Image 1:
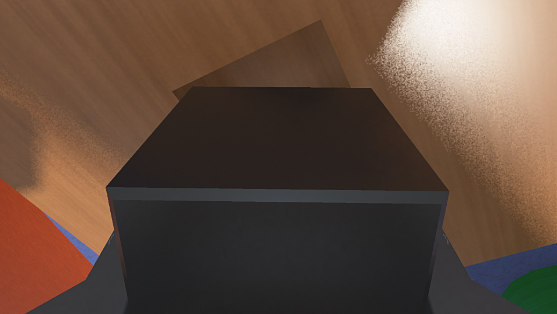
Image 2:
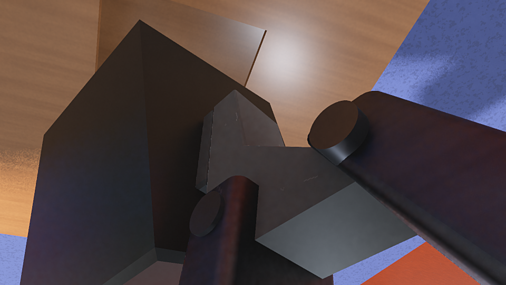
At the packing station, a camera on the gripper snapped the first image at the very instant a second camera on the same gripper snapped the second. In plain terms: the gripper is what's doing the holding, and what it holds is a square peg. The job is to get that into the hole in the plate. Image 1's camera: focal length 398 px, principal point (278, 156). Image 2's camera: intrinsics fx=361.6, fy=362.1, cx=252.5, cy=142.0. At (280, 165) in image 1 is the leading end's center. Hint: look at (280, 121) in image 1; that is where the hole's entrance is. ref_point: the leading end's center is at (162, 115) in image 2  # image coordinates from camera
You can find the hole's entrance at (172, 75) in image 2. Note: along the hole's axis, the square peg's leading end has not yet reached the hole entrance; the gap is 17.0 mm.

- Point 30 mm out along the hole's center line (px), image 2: (153, 154)
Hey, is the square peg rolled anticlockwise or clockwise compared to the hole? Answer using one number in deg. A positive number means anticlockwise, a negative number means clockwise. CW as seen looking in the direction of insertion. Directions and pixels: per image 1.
-27
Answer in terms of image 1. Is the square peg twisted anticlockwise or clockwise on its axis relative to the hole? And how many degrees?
Clockwise, 27 degrees
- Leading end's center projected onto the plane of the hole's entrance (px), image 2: (172, 75)
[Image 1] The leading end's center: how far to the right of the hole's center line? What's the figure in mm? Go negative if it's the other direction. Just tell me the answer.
0.2
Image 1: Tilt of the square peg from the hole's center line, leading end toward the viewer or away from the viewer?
Away
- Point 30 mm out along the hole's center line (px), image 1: (279, 209)
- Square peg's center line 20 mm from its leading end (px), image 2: (170, 189)
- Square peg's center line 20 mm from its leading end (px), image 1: (279, 216)
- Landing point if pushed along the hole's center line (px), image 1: (281, 121)
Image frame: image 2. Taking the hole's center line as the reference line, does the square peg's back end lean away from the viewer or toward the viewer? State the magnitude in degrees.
Away, 6 degrees
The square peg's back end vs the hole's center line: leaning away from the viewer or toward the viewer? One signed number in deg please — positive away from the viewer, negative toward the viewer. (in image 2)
6
